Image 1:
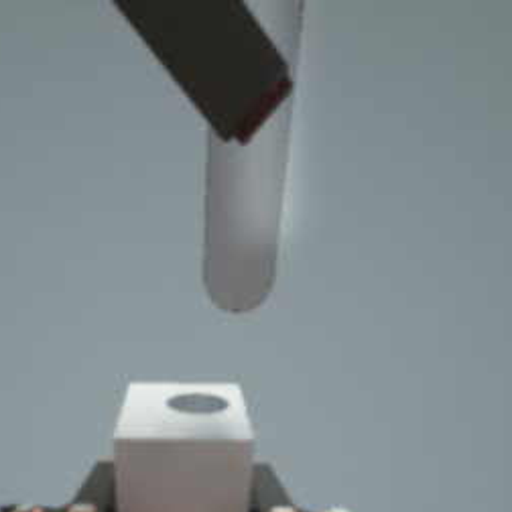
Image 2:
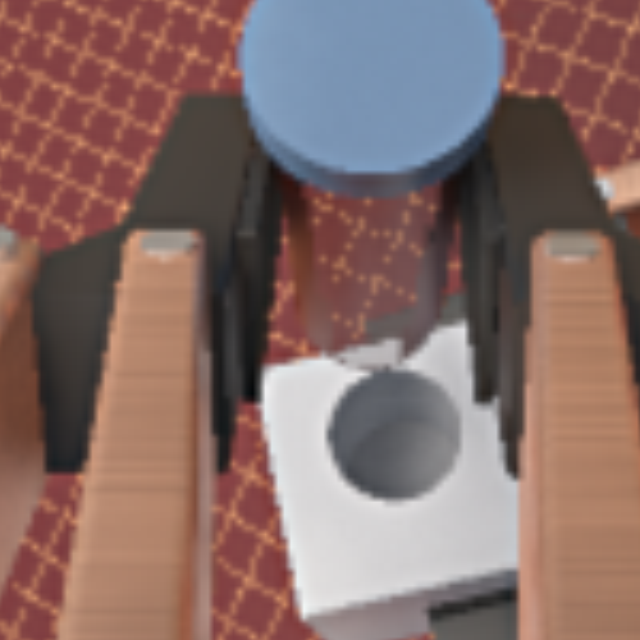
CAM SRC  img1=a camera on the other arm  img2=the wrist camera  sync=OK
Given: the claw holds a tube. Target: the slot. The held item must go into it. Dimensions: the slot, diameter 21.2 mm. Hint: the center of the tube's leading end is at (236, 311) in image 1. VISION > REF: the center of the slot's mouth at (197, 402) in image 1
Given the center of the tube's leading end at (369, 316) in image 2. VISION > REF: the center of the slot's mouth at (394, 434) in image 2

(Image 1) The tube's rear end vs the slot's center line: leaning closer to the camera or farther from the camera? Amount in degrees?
Closer, 4°
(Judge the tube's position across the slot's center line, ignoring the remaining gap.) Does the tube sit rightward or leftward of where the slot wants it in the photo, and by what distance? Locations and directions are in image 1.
Rightward, 10.6 mm
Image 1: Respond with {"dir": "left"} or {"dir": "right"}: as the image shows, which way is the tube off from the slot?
{"dir": "right"}
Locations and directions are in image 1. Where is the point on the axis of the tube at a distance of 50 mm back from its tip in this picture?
(251, 96)
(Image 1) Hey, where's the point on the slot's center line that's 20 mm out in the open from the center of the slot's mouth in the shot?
(199, 340)
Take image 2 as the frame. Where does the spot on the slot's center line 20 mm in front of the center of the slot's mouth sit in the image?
(387, 403)
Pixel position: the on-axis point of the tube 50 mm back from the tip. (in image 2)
(370, 180)
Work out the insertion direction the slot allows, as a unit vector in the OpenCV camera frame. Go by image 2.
[0.08, 0.36, 0.93]
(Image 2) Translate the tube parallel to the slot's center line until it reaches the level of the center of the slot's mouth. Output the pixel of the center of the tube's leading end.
(381, 369)
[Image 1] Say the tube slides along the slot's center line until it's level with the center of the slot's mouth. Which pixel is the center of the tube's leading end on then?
(230, 403)
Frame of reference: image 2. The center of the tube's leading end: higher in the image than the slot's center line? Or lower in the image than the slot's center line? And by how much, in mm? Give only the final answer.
Higher, 10.4 mm
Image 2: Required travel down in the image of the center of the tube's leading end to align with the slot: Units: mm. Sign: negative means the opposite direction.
10.4
